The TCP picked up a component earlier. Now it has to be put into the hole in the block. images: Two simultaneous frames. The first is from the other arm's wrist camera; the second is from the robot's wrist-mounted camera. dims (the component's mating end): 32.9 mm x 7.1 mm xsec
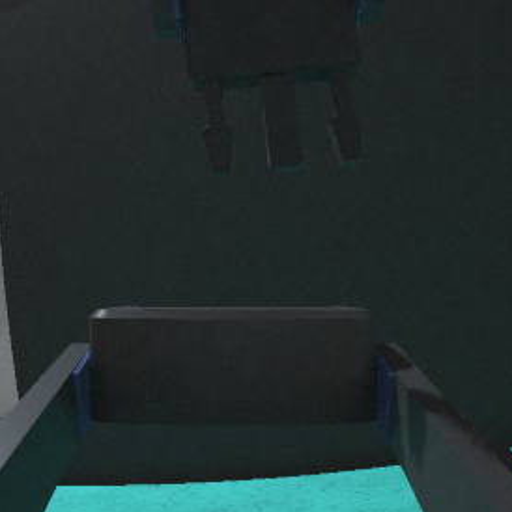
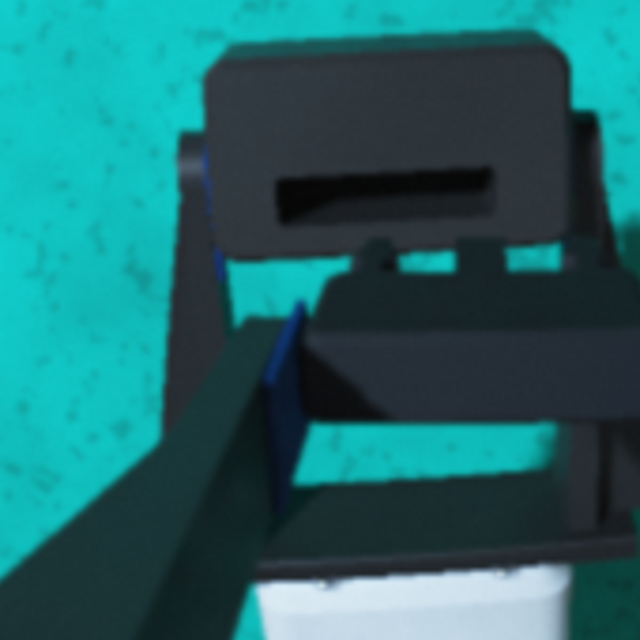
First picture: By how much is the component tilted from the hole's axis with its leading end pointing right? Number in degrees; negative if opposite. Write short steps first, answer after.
Leading end at (286, 169)
30 mm back along its center line: (270, 34)
If it were straight, that would be at (283, 33)
The difference has a component of 12.6 px left
At about 4.67 px/mm, that's 12.6 / 4.67 = 2.7 mm
Its rear end leans asin(2.7 / 30) = 5° that way, so its leading end points right
Answer: +5

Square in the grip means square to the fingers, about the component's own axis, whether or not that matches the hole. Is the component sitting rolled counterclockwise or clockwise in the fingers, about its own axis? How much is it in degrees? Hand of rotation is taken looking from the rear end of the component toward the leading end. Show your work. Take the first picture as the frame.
Across its leading end, its midline runs from (213, 175) to (357, 163)
Square in the fingers, that would run from (213, 175) to (357, 163)
So it's rolled about 0°
Answer: 0°

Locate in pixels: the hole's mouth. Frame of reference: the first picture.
(228, 309)

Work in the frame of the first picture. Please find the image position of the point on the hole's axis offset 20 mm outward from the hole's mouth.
(228, 211)

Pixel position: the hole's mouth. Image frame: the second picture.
(386, 197)

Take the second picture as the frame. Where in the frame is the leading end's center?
(480, 262)

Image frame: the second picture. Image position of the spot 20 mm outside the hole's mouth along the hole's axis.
(389, 232)

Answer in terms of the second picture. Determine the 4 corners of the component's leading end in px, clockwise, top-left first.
(367, 237), (593, 234), (593, 285), (368, 289)

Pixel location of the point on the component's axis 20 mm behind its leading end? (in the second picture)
(481, 310)

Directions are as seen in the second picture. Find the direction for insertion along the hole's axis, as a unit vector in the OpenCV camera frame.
[-0.10, -0.17, 0.98]

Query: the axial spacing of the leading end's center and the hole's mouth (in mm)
28.4

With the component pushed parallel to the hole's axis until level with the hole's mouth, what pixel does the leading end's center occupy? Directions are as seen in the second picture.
(463, 208)

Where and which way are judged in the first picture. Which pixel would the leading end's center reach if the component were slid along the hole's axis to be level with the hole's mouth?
(287, 309)

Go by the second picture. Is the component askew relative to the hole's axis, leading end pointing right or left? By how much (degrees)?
5° right
